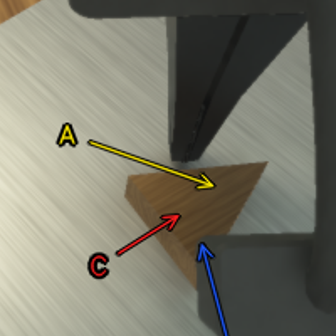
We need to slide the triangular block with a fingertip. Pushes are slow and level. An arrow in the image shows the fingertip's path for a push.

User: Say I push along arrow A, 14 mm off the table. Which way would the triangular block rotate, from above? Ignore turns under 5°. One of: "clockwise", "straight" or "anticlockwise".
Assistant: clockwise
